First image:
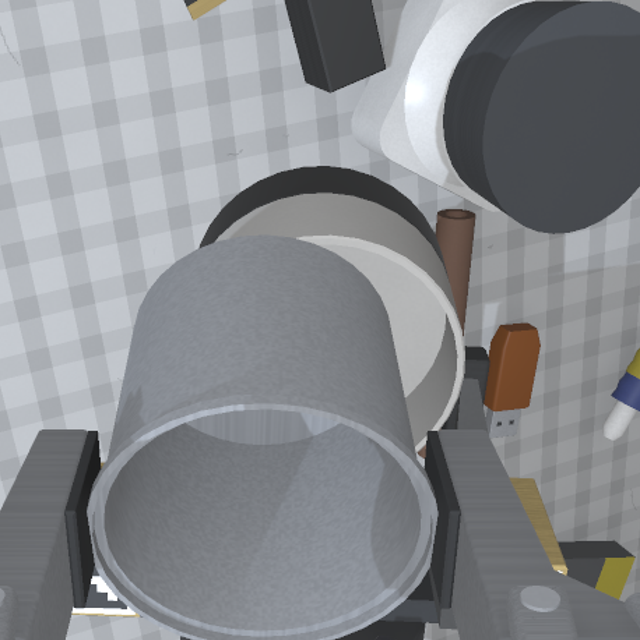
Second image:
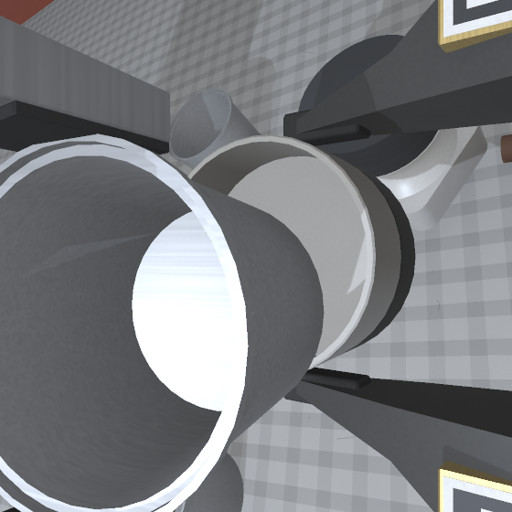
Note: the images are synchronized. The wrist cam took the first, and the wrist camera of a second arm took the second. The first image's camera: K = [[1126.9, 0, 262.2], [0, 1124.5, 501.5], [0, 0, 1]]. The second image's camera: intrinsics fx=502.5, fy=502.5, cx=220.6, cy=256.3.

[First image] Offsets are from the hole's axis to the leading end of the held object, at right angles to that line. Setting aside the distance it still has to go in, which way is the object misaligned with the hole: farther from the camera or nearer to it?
Nearer
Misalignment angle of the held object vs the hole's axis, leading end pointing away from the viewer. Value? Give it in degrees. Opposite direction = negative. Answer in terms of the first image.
-8
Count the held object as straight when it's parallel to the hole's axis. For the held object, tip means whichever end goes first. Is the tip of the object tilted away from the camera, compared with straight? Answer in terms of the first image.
No
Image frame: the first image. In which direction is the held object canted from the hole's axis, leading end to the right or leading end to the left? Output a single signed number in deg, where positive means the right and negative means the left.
-1
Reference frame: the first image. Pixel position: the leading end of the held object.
[262, 348]
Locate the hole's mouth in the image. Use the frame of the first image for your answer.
[321, 370]
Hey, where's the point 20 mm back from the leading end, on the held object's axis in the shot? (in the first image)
[262, 420]
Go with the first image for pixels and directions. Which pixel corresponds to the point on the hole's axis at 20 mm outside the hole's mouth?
[323, 429]
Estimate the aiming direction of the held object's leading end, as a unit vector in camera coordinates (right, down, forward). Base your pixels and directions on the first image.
[0.00, -0.70, 0.72]
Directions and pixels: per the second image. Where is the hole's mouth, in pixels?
[253, 256]
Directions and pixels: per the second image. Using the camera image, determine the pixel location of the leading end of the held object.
[218, 307]
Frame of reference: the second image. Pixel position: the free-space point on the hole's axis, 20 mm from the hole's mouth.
[199, 256]
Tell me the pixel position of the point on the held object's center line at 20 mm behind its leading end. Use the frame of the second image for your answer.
[171, 314]
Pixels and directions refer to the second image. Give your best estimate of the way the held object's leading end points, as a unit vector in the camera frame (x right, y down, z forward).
[0.43, 0.03, 0.90]
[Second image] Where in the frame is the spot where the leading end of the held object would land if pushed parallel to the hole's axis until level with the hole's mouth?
[228, 305]
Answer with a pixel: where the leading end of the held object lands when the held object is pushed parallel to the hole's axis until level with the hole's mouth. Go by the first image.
[263, 338]
